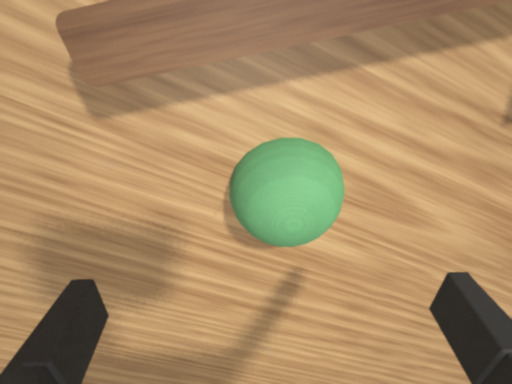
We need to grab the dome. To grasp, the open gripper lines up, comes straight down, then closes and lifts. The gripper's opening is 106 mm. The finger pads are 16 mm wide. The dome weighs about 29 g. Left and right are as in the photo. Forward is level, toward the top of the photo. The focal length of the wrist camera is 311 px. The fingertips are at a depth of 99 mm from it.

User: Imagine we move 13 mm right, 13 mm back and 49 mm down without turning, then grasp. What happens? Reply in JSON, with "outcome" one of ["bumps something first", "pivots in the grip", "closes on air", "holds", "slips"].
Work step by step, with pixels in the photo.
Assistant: Open fingertips: [178, 226] and [402, 223]
Their height above the table: 18 mm
Way in: clear.
The fingers overlap it by 11 mm from their tips.
They meet a corner or a slope.
That's too steep for friction to hold.
Answer: {"outcome": "slips"}
